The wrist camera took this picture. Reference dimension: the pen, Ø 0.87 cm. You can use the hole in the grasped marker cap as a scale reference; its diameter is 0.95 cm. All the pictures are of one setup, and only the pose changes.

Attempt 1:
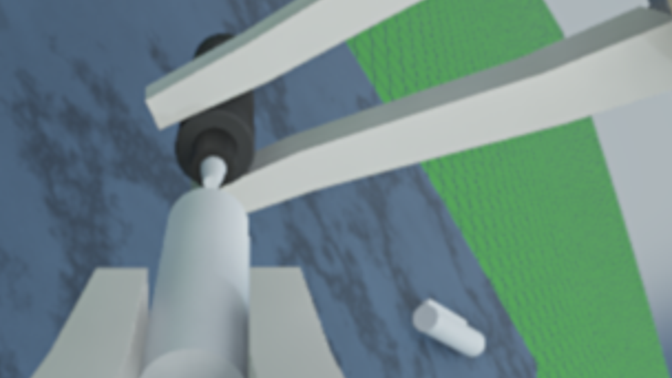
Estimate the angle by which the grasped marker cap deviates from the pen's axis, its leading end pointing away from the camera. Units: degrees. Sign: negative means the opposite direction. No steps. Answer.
0
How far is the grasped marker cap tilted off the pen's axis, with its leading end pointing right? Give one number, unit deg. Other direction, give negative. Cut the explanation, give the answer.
0
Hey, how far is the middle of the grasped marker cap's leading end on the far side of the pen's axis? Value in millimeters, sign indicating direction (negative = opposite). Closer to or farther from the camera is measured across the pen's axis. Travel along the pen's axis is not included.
0.0
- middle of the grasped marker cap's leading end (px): [207, 225]
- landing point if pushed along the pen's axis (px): [211, 183]

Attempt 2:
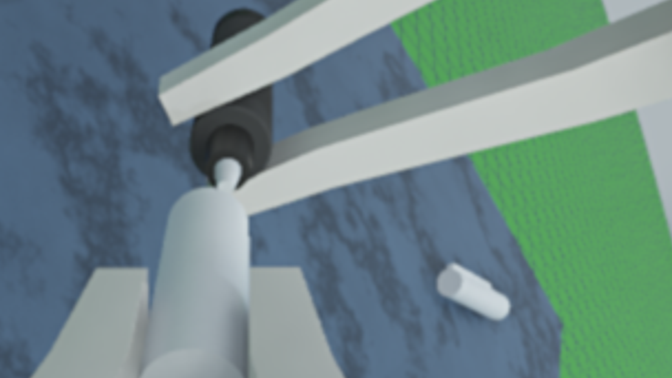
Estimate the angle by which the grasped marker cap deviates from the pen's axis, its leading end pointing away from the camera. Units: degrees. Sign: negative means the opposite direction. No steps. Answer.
4
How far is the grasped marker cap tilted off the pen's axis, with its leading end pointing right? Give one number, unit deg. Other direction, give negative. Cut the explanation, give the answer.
-1
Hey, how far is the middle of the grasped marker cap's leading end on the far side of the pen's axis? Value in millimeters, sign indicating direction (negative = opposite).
0.7
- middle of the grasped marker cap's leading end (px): [207, 225]
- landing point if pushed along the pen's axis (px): [212, 190]

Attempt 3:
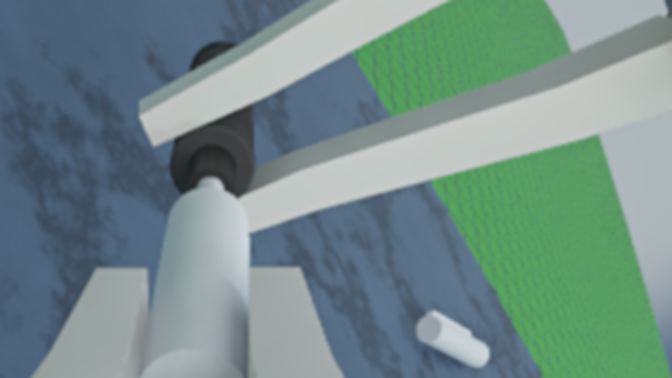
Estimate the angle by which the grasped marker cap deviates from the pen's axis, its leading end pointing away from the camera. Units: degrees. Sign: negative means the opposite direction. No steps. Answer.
0
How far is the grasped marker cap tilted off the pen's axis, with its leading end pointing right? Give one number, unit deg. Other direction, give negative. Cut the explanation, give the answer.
0
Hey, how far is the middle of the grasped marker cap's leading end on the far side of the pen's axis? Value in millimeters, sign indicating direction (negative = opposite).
0.0
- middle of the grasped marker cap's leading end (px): [207, 225]
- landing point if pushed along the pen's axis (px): [209, 205]

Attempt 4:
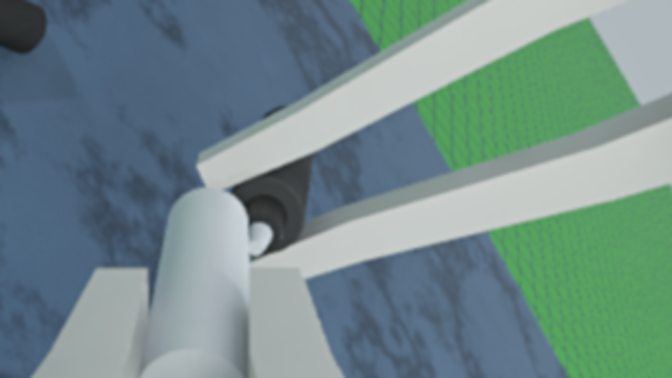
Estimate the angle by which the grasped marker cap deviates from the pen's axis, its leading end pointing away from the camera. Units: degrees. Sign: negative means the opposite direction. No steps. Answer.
-3
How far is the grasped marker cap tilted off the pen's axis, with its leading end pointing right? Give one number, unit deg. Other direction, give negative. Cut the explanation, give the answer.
-6
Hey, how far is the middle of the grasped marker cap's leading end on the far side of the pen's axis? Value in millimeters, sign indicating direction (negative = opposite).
-6.5
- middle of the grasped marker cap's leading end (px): [207, 225]
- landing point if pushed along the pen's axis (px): [221, 196]

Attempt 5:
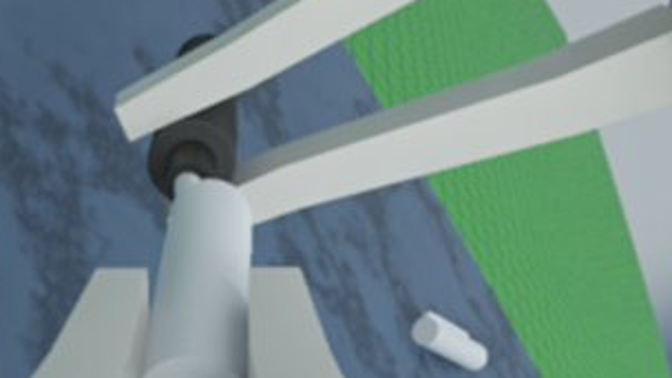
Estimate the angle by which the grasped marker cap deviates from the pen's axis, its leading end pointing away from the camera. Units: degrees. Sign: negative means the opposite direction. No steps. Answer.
-2
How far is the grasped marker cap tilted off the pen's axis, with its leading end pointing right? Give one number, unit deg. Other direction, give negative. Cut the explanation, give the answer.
0
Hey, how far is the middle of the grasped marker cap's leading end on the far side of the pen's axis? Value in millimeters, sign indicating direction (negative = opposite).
1.5
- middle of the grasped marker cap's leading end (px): [210, 216]
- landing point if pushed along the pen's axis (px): [210, 215]

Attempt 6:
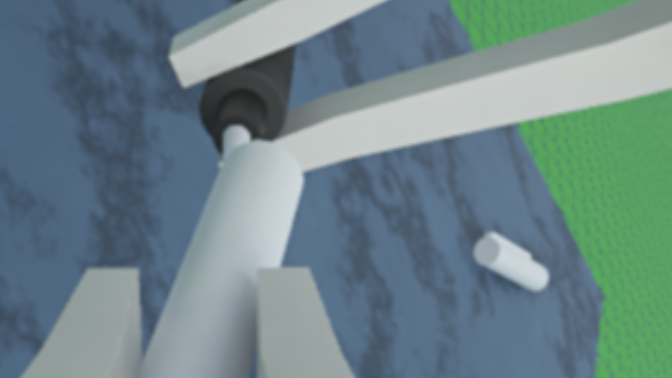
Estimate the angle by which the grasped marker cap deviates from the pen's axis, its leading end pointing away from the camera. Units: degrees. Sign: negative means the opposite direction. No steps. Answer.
-9
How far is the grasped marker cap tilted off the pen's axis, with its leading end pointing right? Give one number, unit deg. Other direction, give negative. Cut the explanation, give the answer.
4
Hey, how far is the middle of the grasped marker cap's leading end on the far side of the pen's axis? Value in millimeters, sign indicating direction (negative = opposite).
-1.6
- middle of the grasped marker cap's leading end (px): [262, 175]
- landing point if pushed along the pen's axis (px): [265, 155]
